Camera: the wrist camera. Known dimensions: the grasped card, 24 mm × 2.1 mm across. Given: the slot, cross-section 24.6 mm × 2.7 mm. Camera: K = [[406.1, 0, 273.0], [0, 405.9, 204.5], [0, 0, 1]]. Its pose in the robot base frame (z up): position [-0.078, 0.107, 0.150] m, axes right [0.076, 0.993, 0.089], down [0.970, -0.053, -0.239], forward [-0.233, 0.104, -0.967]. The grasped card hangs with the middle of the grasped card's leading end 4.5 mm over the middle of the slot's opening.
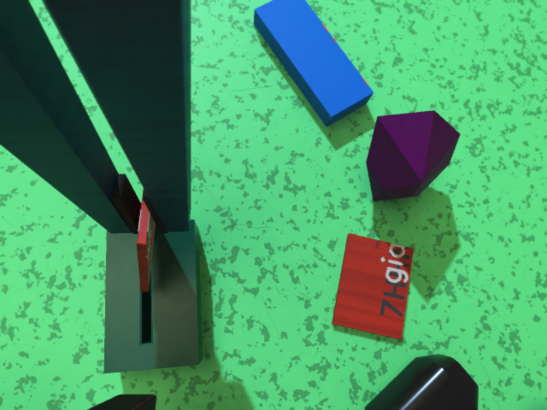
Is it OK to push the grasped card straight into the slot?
No. Swing the grasped card's rear end 9° left and 17° toward the bottom of the picture, pivoting on its leading end. Twist it 4° counterclockwise, as seen from its rear end. Move the grasped card 0.7 mm left and 13.7 mm toward the bottom of the picture. Then guide it straight in.
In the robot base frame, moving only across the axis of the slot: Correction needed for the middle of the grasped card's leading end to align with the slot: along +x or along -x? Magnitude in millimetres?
13.6 mm +x
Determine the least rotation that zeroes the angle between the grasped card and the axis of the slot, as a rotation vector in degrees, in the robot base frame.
[11, 16, 0]
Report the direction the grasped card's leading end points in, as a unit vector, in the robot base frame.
[0.27, -0.18, -0.95]
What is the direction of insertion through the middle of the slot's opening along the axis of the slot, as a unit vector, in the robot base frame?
[0.00, 0.00, -1.00]
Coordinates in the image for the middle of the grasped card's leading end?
(148, 252)
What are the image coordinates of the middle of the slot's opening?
(146, 300)
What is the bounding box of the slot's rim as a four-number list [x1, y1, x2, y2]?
[141, 258, 150, 344]
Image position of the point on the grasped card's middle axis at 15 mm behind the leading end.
(148, 229)
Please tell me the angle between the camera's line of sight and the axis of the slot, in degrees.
12
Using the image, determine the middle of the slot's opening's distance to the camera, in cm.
13.0 cm
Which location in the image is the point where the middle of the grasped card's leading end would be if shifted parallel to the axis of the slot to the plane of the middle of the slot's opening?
(151, 254)
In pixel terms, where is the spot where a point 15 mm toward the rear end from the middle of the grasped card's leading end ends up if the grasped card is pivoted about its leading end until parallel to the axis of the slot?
(136, 245)
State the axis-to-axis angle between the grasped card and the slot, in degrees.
19
